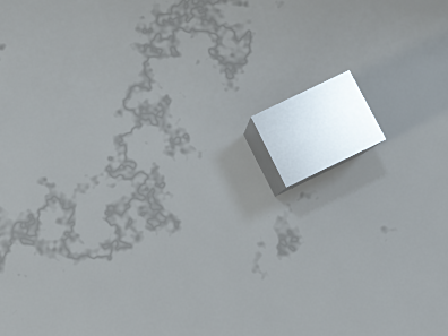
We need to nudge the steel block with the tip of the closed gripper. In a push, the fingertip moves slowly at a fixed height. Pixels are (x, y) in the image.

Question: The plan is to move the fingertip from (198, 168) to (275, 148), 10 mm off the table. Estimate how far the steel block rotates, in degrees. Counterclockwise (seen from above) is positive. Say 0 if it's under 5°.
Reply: 0
